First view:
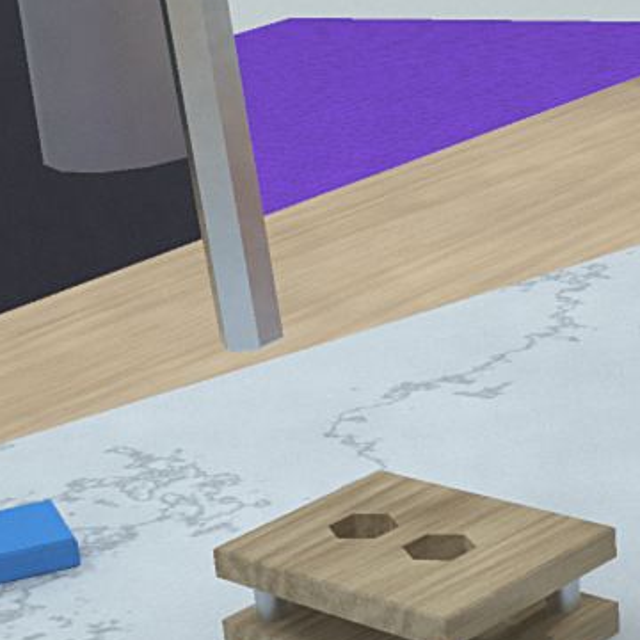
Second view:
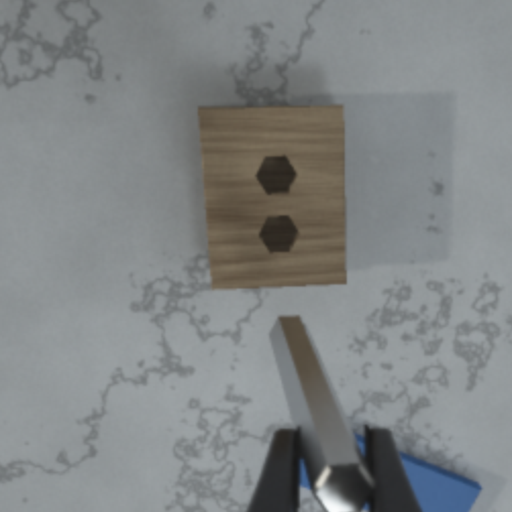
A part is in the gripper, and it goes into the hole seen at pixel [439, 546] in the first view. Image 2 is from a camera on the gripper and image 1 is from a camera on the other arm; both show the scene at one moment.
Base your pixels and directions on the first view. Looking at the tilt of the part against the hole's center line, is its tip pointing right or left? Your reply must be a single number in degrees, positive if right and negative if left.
3

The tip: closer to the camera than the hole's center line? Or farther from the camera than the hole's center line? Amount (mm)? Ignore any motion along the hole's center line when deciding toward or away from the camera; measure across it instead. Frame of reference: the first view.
24.8 mm farther

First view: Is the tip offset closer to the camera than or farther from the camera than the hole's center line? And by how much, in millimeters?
24.8 mm farther
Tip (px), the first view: (252, 343)
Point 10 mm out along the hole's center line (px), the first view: (433, 481)
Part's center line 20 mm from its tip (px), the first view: (230, 213)
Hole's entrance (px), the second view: (276, 175)
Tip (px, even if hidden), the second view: (289, 332)
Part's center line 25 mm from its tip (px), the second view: (301, 368)
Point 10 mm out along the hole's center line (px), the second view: (279, 178)
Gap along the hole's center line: 25.6 mm
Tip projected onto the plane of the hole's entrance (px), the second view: (282, 307)
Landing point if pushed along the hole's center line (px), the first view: (271, 500)
